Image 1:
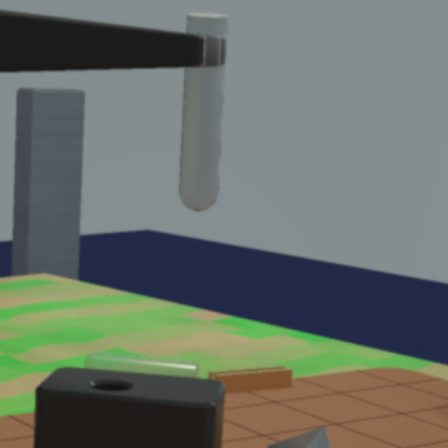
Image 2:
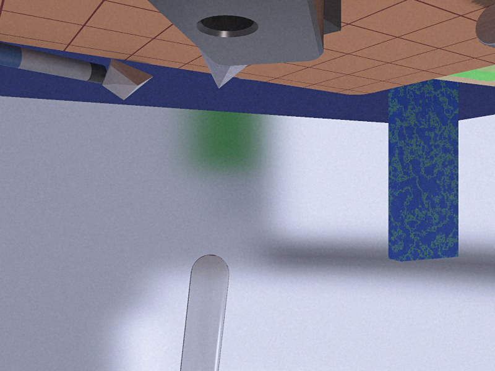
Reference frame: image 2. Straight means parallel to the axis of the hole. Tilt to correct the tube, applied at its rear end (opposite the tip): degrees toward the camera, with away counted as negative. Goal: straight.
3°
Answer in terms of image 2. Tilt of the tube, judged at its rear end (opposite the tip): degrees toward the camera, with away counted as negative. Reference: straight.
-3°
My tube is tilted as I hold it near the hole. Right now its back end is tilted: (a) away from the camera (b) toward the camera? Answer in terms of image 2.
a
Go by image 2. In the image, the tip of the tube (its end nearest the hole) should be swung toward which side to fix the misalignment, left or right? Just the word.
left
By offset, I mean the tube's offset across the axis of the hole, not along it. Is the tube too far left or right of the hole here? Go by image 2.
left
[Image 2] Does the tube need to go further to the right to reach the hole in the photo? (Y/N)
Y
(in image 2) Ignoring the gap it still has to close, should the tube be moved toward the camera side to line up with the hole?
Yes
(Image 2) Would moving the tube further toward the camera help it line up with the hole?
Yes
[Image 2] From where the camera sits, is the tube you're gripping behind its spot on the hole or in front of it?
Behind
